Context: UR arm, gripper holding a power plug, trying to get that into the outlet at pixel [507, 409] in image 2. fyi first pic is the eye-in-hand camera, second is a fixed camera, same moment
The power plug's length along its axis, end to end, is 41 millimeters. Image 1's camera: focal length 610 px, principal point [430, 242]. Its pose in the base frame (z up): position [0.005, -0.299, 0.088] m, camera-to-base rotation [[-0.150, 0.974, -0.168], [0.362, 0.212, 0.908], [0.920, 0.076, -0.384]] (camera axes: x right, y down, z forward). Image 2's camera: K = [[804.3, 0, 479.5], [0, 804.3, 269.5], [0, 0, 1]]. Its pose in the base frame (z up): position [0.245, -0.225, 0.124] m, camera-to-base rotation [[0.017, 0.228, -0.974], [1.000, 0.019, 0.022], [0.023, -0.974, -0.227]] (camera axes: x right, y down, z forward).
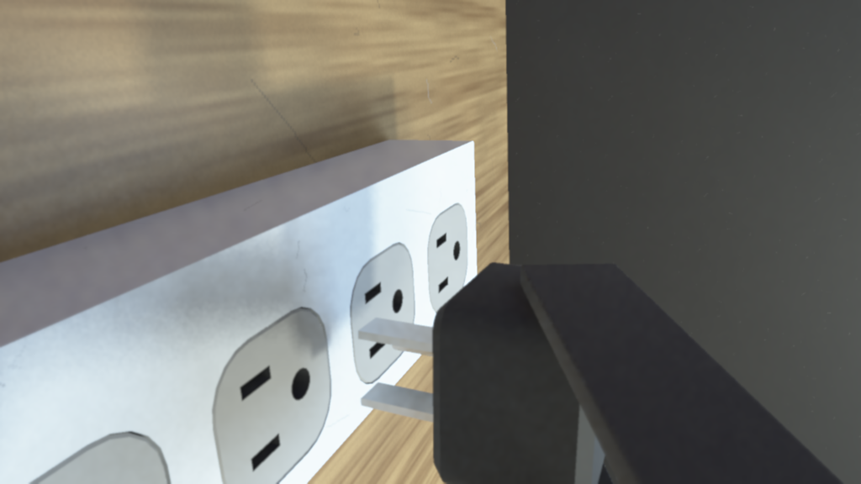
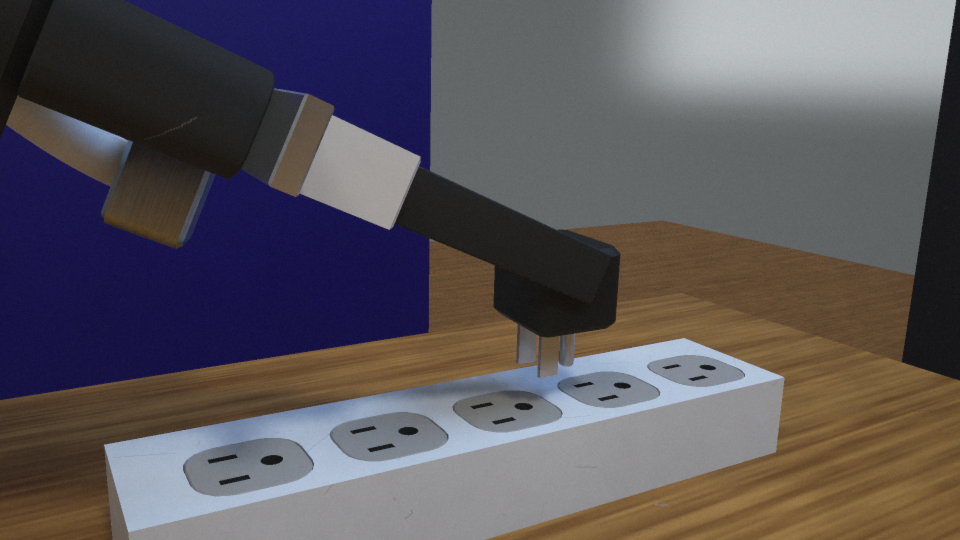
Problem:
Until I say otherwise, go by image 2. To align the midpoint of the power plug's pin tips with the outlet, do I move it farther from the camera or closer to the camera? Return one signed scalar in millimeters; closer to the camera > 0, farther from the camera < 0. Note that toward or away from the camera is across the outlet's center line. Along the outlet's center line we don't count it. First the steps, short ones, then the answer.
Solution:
Image 2: tip at [550, 367], outlet at [507, 409]
Image 1: tip at [380, 349], outlet at [280, 401]
Let g be the gap along the axis, d the offset away from image 2's camera, and s the offset to the right in image 2
s ≈ 12.7 mm
In image 2 it looks 13.7 mm out along the axis: 0.92 g + 0.39 d - 0.01 s = 13.7
In image 1 it looks -12.6 mm across the axis (down is positive): -1.0 d - 0.05 s = -12.6
Solving: g = 10.0 mm, d = 12.0 mm
=> 12.0

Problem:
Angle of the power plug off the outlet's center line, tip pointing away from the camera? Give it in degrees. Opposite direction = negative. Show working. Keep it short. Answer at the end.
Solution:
If it were straight, the power plug would be seen about 70° from end-on
It's seen about 69° from end-on
Its tail end leans 70 - 69 = 1° closer to the camera, so its tip points farther from the camera
=> 1

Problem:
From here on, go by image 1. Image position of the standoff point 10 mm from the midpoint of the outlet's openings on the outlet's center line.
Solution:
[332, 412]

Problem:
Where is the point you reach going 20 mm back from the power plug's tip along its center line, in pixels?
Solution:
[484, 368]

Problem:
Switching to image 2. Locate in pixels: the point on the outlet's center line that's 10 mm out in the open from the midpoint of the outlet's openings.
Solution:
[508, 378]

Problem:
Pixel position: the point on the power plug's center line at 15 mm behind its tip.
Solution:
[552, 321]

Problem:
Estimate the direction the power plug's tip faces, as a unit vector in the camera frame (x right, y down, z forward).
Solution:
[-0.03, 0.97, 0.25]

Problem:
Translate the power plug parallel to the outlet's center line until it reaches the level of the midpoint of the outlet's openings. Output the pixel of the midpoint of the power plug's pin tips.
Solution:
[548, 397]

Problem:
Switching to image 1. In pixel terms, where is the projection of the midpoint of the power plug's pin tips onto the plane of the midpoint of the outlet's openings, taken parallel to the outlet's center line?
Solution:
[333, 341]
